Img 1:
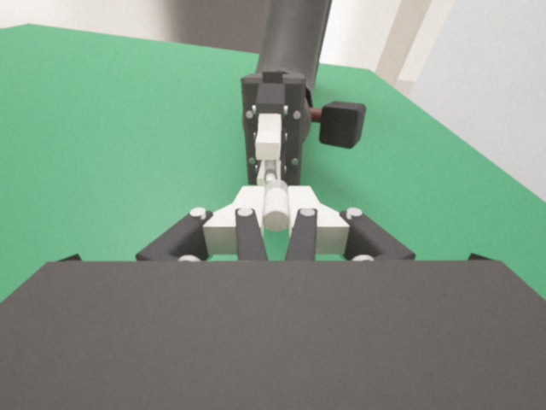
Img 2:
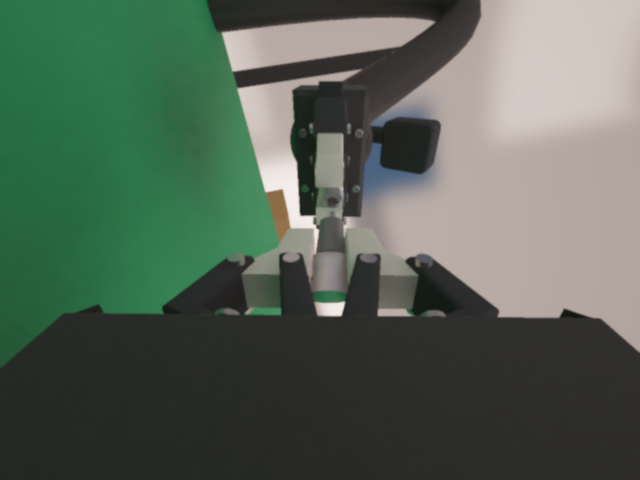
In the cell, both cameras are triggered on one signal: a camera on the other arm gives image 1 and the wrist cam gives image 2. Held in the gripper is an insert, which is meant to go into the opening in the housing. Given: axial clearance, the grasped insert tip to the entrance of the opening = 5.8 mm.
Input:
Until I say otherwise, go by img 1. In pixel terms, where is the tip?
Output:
[270, 183]

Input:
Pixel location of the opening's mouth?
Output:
[276, 189]

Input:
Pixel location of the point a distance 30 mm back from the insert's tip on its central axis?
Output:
[270, 160]

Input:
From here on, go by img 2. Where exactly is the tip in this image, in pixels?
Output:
[331, 215]

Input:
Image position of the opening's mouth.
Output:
[332, 203]

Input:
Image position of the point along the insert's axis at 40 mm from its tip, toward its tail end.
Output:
[329, 281]

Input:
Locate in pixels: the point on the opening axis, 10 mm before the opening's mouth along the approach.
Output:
[332, 213]

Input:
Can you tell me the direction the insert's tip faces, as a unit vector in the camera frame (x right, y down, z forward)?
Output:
[0.03, -0.54, 0.84]

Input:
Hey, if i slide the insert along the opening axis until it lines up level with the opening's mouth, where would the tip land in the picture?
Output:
[332, 209]

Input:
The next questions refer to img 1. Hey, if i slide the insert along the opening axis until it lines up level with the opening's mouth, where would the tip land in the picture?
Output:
[270, 189]

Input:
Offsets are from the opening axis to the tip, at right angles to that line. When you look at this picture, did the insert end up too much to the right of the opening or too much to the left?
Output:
left

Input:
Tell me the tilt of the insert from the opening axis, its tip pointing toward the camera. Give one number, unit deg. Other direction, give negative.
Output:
0.8

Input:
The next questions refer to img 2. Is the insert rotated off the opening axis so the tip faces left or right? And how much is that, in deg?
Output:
Right, 0.7°
